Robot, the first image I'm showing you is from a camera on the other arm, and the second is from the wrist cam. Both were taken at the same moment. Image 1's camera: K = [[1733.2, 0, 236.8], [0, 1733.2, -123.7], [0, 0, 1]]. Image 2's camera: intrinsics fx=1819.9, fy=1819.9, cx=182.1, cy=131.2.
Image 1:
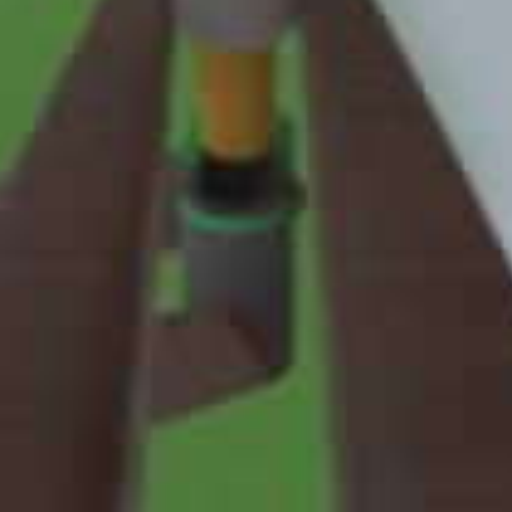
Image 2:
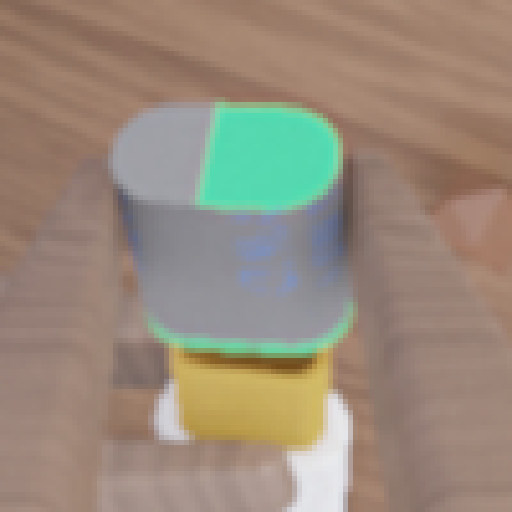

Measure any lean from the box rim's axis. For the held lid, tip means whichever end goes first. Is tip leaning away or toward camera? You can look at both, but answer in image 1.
away
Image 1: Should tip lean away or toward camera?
toward
